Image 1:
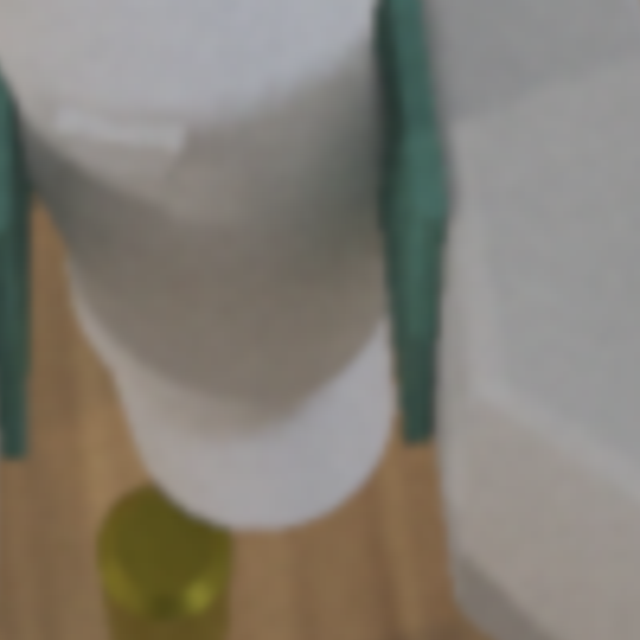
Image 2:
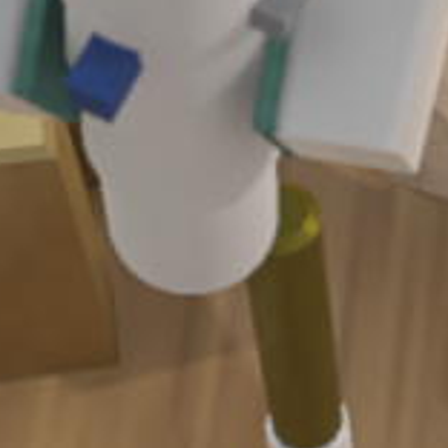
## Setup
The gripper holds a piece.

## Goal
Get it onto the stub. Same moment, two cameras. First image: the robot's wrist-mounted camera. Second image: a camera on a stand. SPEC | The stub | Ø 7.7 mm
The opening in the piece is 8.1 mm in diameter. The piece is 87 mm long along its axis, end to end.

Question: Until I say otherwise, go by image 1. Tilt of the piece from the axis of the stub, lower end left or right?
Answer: Right
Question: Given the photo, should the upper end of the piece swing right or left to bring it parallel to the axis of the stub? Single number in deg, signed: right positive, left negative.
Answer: 5
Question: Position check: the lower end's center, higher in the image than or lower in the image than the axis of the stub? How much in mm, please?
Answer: 6 mm higher
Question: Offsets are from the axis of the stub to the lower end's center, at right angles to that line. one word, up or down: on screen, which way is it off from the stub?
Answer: up
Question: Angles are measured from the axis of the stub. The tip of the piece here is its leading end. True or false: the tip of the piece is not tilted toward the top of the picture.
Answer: True
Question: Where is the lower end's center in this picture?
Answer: (261, 402)
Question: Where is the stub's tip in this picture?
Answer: (164, 545)
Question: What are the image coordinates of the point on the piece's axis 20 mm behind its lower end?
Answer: (231, 255)
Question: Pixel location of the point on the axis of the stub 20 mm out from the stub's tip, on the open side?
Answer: (159, 461)
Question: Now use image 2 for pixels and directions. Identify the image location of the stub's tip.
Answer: (277, 211)
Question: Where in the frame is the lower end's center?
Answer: (193, 218)
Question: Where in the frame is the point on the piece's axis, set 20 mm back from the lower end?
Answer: (184, 120)
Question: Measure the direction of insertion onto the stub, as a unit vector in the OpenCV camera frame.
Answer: [-0.02, 0.47, 0.88]
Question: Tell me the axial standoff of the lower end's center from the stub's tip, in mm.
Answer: 8
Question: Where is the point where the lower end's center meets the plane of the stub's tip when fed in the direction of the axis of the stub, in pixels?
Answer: (202, 259)
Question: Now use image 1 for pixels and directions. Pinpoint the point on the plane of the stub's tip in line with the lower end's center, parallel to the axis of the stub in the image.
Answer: (258, 436)
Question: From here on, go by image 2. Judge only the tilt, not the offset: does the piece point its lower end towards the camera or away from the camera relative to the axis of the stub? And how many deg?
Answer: 7° away
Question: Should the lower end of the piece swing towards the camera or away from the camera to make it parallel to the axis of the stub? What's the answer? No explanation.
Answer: Towards
